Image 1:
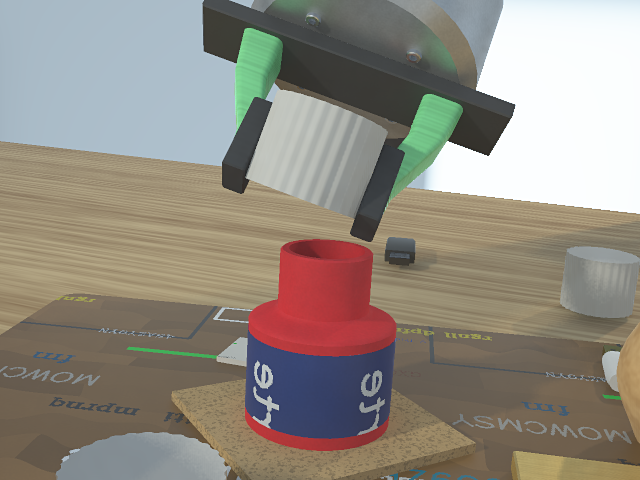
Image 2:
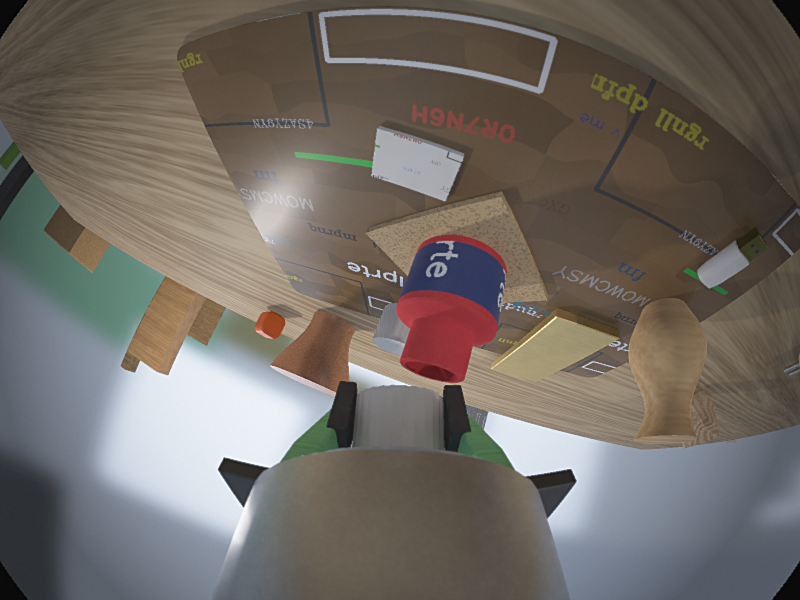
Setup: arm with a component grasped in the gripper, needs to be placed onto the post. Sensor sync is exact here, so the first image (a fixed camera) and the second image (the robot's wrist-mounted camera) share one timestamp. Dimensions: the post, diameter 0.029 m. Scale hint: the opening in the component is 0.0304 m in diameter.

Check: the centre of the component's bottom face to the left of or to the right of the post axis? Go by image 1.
left

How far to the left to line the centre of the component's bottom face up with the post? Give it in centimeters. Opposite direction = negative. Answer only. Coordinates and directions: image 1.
-0.91

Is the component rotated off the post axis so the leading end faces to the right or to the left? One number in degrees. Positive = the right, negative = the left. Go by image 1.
-17

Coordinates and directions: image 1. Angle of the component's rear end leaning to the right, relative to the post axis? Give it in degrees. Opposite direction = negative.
+17

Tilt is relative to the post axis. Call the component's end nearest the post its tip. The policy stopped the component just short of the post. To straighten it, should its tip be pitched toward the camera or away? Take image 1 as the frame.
Its tip should be pitched away from the camera.

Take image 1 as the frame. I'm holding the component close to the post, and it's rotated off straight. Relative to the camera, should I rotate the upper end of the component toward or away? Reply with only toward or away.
toward

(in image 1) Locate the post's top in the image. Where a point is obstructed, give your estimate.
[327, 249]

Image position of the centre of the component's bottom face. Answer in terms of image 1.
[300, 198]

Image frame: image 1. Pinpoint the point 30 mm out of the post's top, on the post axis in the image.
[333, 153]

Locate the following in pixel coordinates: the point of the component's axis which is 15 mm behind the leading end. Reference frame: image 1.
[317, 152]

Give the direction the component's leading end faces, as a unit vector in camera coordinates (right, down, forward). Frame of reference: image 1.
[-0.35, 0.94, 0.05]

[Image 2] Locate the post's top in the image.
[431, 372]

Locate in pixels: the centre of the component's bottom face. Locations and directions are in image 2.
[399, 400]

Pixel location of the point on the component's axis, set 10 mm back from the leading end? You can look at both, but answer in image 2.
[399, 423]

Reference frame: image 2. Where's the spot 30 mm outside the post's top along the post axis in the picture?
[410, 439]

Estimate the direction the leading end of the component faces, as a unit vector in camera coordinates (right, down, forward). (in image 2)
[0.03, -0.79, 0.62]

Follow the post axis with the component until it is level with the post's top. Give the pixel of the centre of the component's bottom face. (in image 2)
[410, 366]

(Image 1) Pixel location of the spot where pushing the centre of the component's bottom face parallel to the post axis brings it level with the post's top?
[297, 247]

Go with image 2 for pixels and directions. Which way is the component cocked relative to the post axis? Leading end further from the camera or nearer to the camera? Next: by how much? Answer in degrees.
12° further

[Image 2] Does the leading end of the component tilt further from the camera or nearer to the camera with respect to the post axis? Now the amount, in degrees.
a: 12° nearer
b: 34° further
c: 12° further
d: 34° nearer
c

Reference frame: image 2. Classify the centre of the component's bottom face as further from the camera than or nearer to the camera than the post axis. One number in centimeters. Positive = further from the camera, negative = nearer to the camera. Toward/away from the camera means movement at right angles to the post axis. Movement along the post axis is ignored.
+0.10
